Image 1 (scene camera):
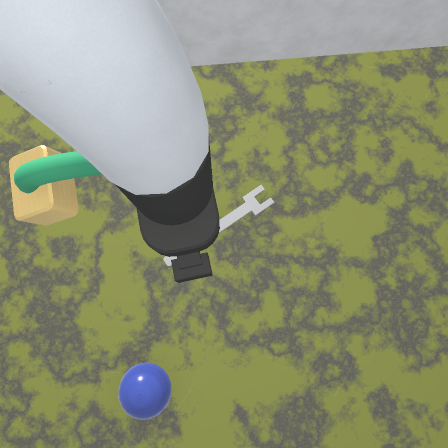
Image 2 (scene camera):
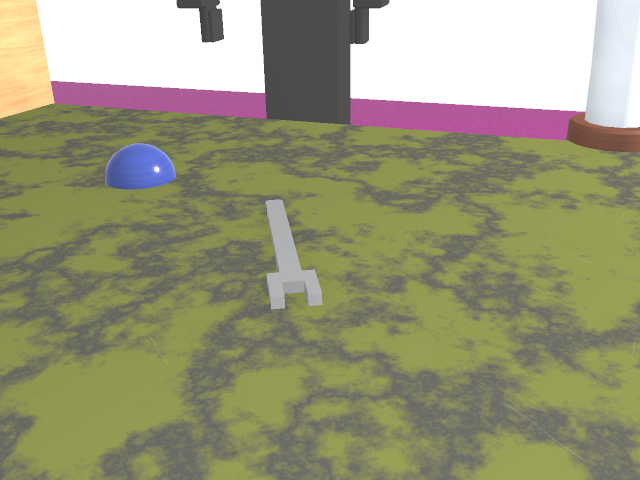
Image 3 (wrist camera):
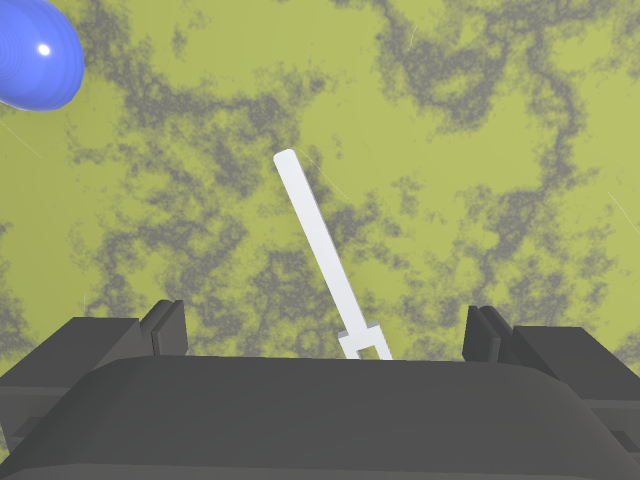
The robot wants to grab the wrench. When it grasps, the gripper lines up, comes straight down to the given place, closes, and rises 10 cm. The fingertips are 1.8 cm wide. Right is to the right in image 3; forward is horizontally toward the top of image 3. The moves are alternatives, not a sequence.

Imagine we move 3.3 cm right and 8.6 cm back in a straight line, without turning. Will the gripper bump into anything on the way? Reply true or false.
false

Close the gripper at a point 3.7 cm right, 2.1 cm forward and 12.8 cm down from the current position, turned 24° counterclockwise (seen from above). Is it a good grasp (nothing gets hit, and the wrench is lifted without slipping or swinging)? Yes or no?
No

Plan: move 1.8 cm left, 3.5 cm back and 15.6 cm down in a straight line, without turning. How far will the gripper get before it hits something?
About 13.5 cm

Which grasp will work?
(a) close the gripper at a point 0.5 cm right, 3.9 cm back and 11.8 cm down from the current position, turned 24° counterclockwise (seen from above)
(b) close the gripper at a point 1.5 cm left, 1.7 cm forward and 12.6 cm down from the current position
(b)

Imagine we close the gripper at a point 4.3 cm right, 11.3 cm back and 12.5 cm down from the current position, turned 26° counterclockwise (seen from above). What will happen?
The fingers miss it, and close on air.

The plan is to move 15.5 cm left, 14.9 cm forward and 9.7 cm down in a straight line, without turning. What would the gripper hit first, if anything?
Nothing

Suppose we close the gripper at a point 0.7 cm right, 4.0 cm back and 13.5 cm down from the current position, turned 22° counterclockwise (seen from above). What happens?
A finger hits the table on the way in.
